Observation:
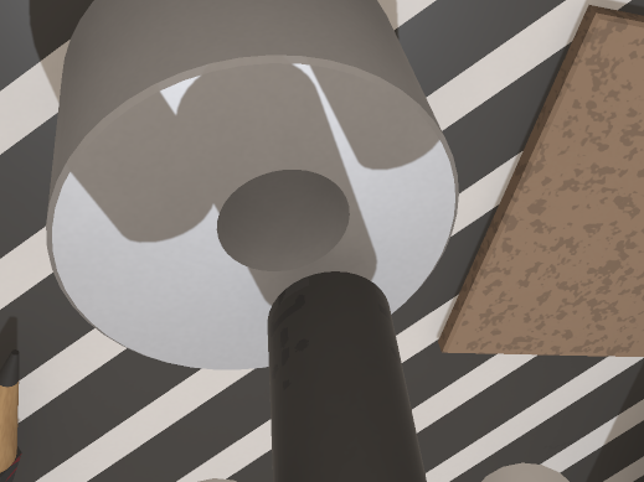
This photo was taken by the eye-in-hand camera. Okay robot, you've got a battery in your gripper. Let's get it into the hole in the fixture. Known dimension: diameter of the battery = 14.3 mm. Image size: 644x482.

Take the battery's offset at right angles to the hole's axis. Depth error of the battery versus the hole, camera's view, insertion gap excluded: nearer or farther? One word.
farther
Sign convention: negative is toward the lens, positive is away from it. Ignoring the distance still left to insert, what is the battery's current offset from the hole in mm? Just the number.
11.4
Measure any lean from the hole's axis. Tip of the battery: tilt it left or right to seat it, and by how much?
Left by 4°
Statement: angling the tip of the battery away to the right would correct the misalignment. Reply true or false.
false
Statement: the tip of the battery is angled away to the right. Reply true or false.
true
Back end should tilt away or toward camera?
away
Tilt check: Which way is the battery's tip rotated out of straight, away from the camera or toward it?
The tip is rotated 7° away from the camera.
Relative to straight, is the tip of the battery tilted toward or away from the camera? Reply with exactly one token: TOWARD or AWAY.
AWAY
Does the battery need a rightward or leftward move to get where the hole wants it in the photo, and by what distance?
Leftward, 2.6 mm
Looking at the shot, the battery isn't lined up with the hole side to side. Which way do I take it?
Left
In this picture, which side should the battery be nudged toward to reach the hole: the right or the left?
It should be nudged toward the left.
